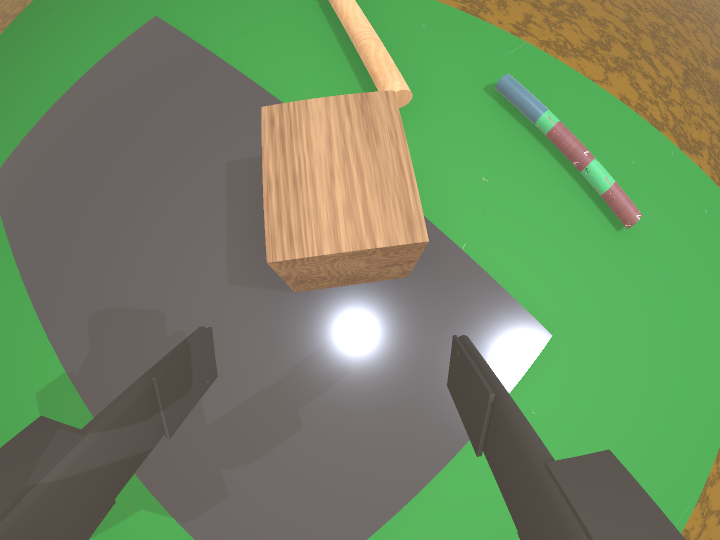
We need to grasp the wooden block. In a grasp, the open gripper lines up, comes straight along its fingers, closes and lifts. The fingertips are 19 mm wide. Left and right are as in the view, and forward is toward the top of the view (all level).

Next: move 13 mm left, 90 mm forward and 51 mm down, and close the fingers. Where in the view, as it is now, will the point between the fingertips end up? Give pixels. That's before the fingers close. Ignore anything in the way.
(316, 184)

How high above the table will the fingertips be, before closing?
25 mm

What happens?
A finger hits the wooden block on the way in.

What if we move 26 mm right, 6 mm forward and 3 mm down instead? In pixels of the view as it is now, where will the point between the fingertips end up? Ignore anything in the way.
(407, 341)

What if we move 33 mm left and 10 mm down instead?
(244, 356)
